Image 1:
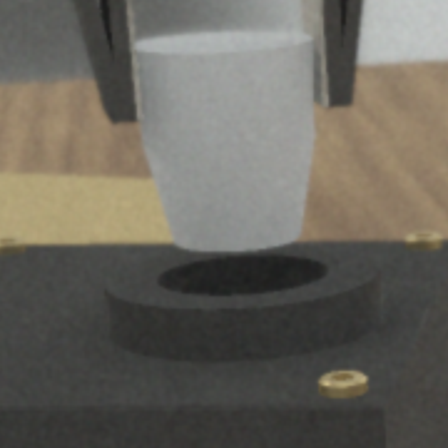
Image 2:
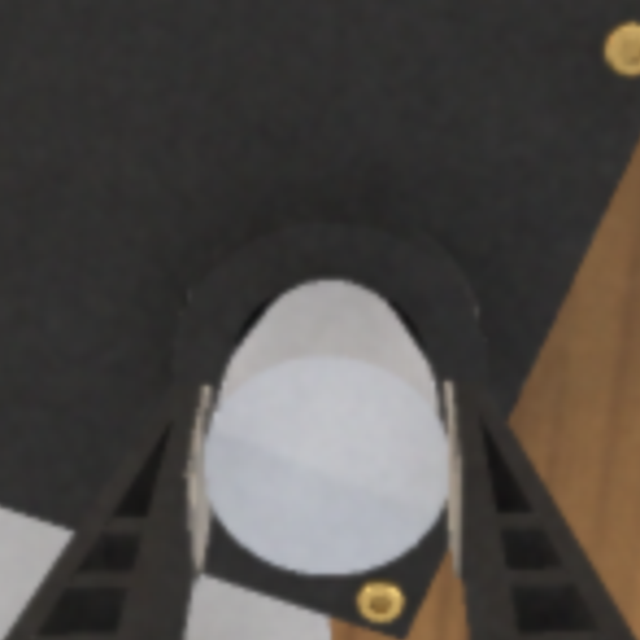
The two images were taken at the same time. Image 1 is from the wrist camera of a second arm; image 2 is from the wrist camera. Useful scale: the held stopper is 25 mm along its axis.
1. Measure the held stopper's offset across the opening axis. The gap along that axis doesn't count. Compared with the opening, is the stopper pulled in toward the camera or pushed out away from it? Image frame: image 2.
Pulled in

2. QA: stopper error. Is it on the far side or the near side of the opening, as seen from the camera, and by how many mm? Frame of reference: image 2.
Near side, 4.5 mm
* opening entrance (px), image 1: [243, 274]
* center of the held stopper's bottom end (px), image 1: [237, 237]
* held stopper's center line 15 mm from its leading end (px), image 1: [227, 122]
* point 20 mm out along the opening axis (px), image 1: [230, 119]
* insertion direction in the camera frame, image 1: [0.03, 0.94, 0.35]
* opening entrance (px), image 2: [329, 371]
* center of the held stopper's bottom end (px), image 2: [330, 350]
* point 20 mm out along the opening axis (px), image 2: [326, 461]
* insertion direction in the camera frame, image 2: [0.05, -0.36, 0.93]
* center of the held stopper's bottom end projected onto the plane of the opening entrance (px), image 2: [331, 334]
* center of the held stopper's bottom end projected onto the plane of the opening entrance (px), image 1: [239, 266]
